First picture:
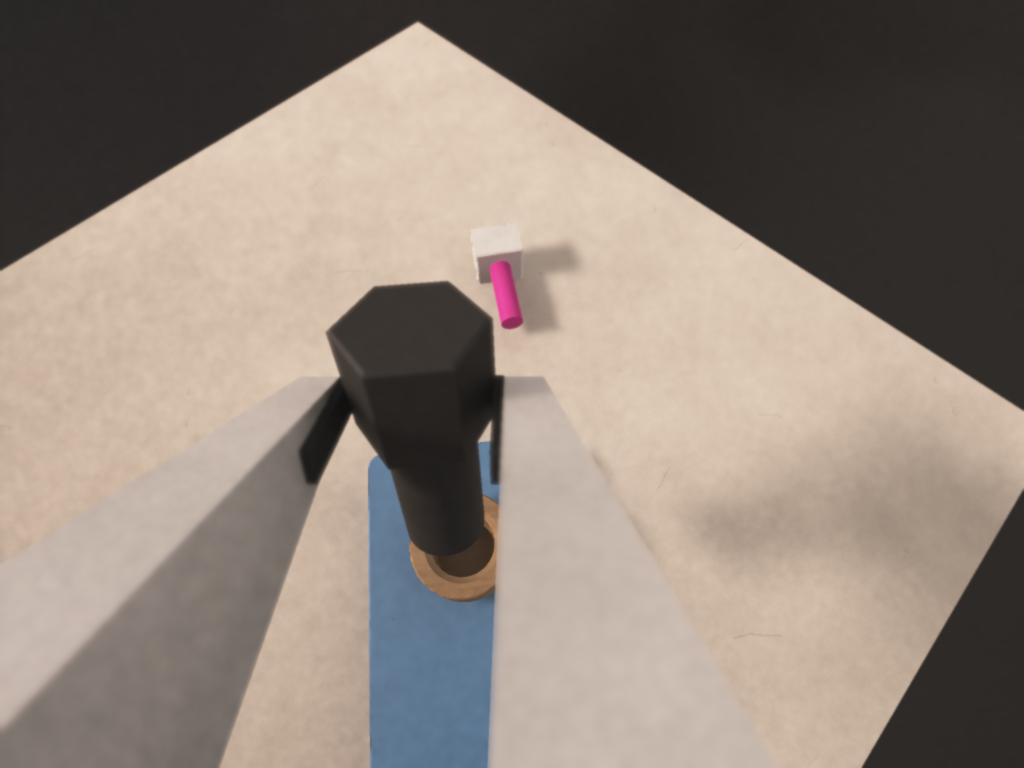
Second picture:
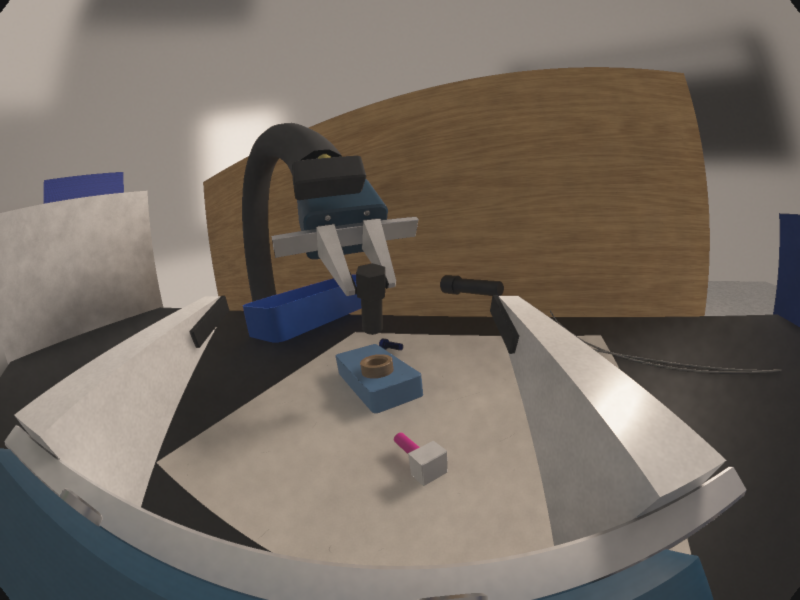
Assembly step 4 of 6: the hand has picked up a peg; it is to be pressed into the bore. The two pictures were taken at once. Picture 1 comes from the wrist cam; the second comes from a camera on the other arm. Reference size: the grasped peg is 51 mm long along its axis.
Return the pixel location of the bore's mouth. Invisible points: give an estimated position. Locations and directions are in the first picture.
[462, 542]

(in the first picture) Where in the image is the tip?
[446, 523]

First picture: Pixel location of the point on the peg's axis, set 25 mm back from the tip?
[432, 445]

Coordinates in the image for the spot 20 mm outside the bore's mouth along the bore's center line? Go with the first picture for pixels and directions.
[453, 527]

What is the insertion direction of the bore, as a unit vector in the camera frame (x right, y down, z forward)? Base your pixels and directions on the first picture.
[0.01, 0.43, 0.90]

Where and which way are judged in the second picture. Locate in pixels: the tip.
[372, 329]

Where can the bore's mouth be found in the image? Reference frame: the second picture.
[376, 360]

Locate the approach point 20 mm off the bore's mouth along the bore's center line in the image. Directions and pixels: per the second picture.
[372, 337]

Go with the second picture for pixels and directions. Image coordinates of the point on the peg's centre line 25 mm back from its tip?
[371, 302]

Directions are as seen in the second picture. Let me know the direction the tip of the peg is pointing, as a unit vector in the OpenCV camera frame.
[-0.03, 0.85, 0.52]

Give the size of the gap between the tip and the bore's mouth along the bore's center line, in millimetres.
26.1

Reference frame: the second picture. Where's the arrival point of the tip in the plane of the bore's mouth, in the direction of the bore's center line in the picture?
[376, 360]

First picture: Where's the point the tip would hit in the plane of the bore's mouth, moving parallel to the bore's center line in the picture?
[458, 544]

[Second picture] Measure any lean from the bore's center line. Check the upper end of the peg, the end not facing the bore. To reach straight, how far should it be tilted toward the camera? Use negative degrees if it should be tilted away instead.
-20°

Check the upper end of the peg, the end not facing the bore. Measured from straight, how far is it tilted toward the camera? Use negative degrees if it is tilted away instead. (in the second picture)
20°

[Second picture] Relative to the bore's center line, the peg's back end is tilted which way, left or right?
right

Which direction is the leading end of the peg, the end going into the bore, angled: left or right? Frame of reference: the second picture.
left

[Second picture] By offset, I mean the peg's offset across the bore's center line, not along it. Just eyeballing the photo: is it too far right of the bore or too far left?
It's too far right.

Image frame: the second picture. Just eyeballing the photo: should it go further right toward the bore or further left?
It should go further left.
